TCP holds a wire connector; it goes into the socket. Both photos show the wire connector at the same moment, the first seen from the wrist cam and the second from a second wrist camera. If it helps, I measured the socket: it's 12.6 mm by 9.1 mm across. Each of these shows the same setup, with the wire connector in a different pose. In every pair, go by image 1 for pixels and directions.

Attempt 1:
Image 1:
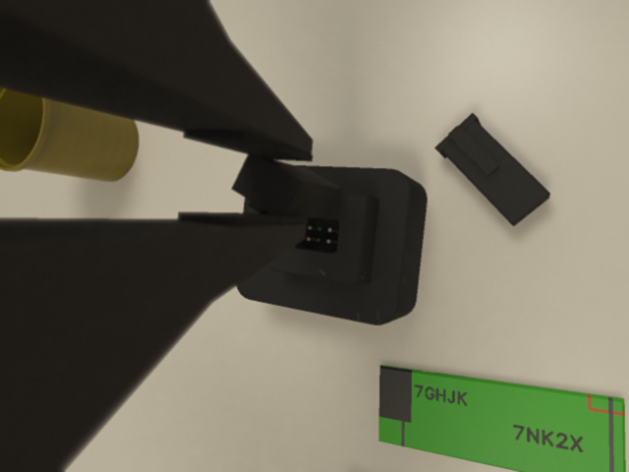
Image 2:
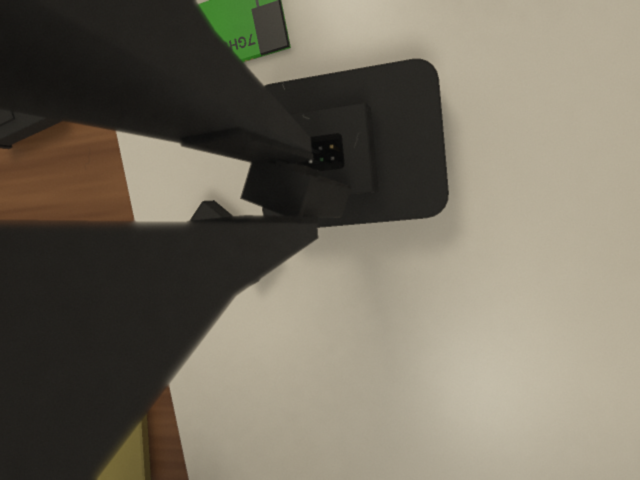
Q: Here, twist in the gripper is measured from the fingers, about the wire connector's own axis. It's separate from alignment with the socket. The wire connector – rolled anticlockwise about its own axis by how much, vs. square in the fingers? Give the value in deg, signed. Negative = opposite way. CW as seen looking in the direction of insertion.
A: -24

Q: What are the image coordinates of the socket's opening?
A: (316,234)

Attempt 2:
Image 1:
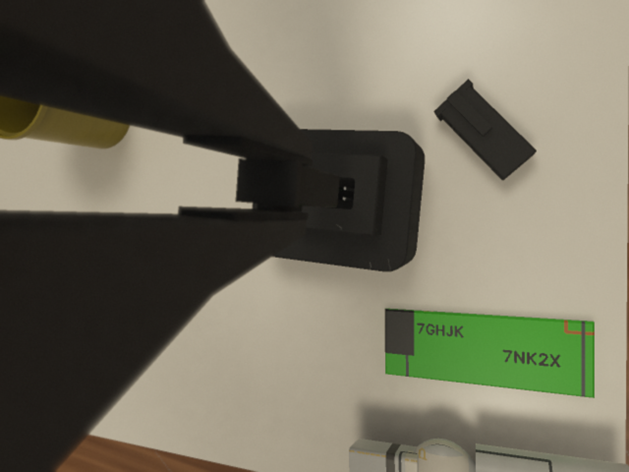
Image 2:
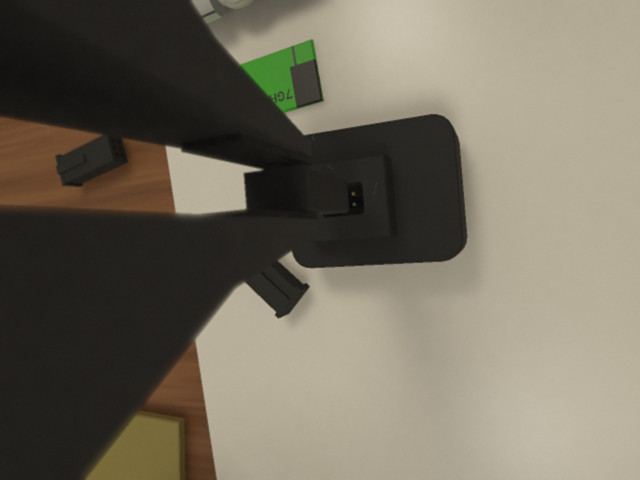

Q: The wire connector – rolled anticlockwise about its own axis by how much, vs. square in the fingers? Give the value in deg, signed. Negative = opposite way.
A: 0

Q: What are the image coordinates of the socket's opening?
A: (333,192)

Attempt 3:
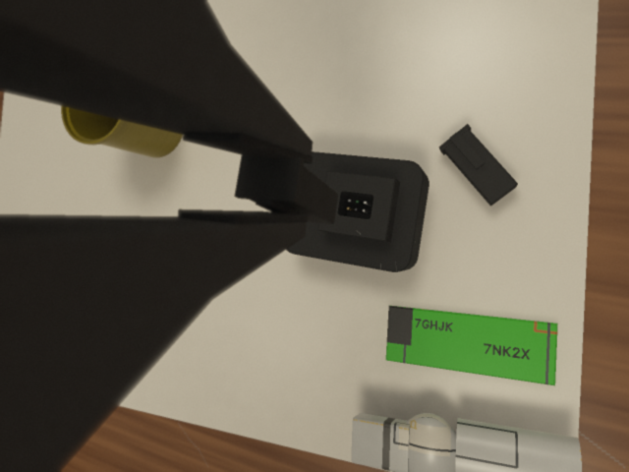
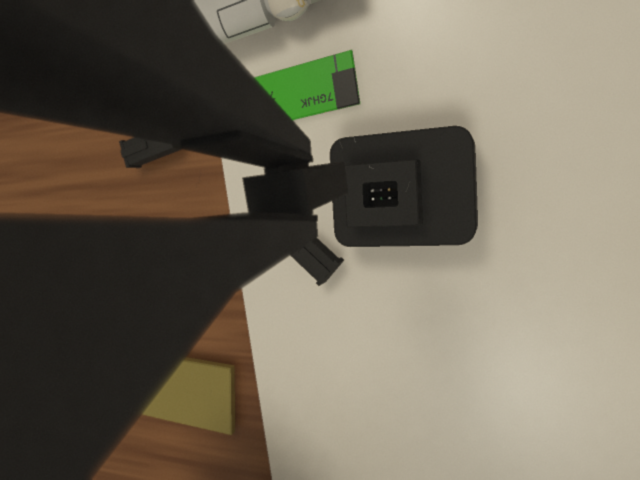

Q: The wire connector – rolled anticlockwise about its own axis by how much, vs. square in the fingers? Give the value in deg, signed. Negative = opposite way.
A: 0

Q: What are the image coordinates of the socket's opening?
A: (355,205)

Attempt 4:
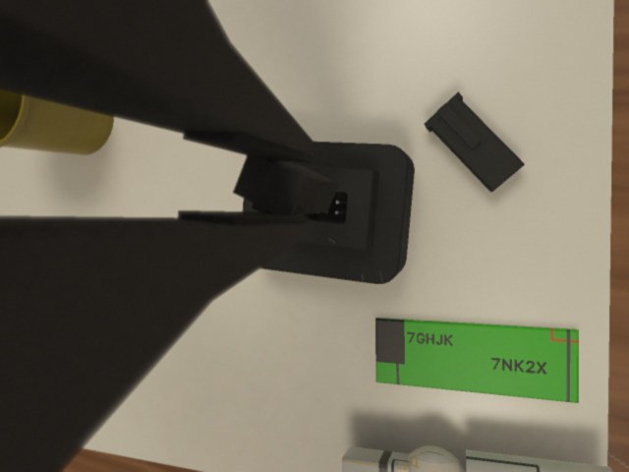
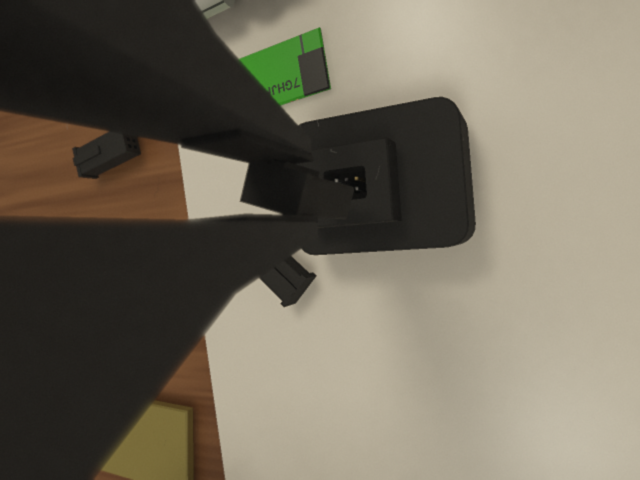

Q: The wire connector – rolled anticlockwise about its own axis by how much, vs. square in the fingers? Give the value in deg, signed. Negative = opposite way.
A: -20

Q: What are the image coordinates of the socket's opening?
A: (325,206)
